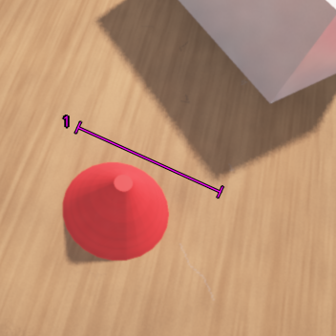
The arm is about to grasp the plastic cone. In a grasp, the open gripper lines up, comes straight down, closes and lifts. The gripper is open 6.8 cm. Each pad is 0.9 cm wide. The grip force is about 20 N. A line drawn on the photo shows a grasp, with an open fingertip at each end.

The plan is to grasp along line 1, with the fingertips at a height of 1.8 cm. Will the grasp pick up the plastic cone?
No
